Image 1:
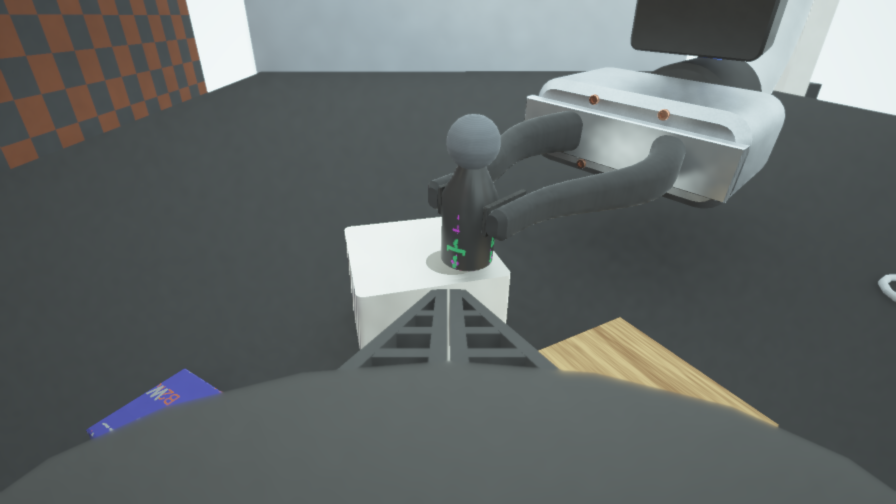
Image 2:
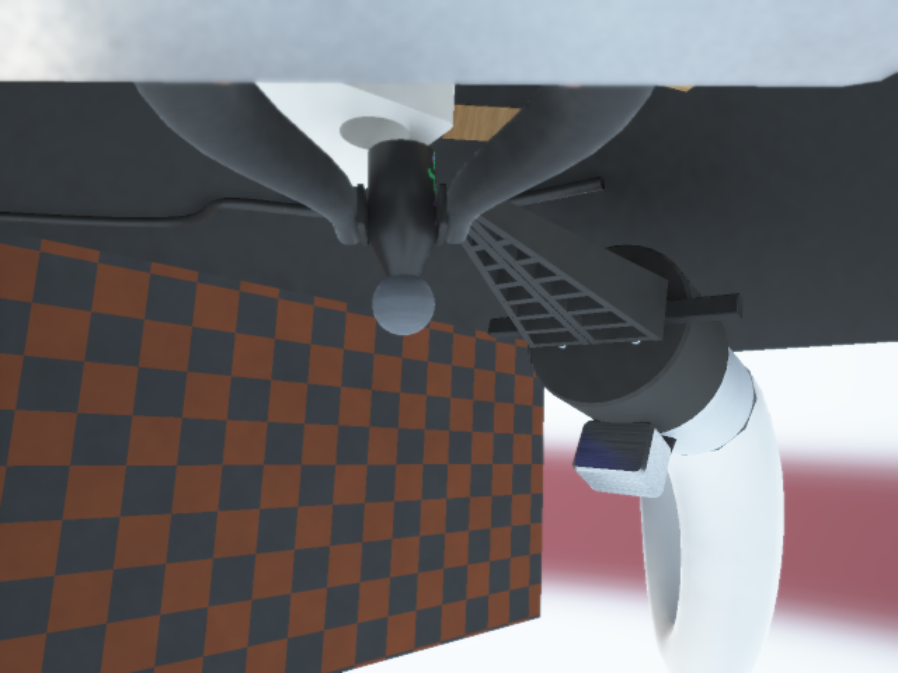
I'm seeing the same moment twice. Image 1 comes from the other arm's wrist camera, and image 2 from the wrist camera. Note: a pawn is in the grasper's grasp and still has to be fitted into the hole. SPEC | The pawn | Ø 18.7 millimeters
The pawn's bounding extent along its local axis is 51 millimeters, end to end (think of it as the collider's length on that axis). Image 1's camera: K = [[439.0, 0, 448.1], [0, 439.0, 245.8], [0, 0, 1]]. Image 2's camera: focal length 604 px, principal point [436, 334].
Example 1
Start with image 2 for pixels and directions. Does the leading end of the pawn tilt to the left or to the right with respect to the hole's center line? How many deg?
left, 4°

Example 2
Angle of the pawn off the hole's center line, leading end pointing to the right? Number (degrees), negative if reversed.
-4

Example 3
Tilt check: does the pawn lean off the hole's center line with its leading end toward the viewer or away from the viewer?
toward

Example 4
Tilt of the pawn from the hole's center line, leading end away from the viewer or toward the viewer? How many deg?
toward, 2°

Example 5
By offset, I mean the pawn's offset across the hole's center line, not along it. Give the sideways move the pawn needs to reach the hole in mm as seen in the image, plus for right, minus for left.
-7.5 mm

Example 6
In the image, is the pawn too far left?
No

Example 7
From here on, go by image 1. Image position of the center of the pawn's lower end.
[466, 257]

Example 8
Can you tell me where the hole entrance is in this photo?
[451, 261]

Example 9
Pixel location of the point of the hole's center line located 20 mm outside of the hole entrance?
[452, 212]

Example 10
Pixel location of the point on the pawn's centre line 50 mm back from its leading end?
[475, 118]

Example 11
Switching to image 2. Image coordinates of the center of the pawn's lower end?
[401, 153]

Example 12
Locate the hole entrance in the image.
[375, 134]

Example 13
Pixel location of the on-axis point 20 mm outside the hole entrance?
[370, 203]

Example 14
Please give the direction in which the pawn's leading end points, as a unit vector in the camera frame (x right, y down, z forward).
[-0.02, -0.99, 0.12]

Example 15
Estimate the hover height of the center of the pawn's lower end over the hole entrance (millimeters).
4.8 mm

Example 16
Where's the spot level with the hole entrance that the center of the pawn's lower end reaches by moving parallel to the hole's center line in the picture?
[402, 136]

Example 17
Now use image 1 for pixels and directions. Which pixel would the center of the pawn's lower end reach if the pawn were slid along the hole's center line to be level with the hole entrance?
[466, 268]

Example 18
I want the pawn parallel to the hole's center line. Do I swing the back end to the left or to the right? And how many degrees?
left, 1°

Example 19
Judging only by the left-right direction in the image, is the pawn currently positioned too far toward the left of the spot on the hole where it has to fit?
No

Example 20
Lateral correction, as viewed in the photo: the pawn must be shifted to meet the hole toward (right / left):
Left
